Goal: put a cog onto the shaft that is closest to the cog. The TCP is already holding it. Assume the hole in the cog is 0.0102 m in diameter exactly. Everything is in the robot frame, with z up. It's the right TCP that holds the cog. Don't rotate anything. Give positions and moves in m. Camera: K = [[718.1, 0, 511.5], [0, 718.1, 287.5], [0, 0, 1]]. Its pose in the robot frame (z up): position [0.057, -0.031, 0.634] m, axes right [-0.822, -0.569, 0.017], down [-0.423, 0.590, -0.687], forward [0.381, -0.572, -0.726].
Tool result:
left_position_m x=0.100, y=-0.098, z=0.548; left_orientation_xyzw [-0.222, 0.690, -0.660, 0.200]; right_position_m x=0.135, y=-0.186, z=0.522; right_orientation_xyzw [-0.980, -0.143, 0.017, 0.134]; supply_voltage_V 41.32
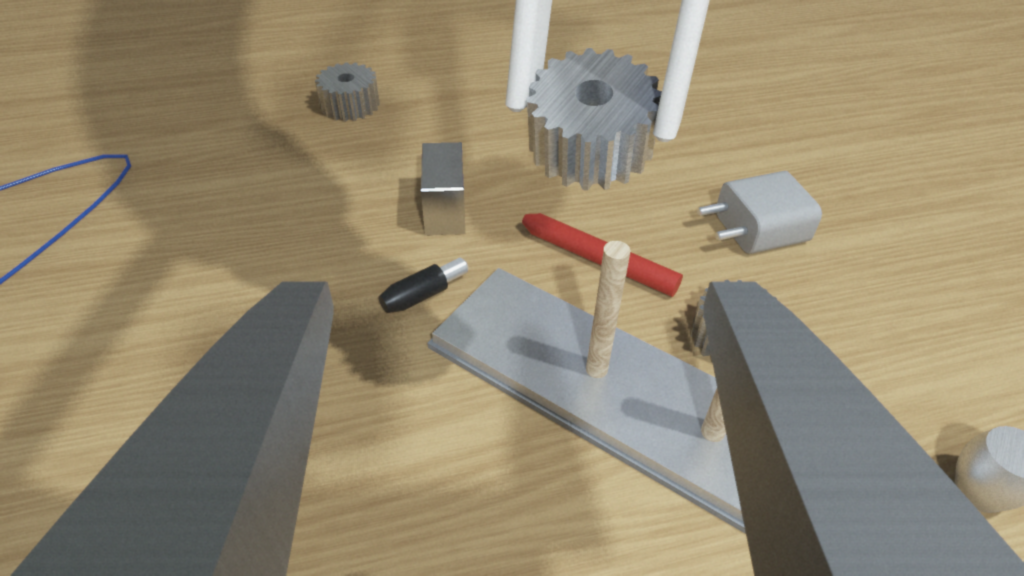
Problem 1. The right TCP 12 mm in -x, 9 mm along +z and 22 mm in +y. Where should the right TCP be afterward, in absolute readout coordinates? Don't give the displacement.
x=0.123, y=-0.164, z=0.531
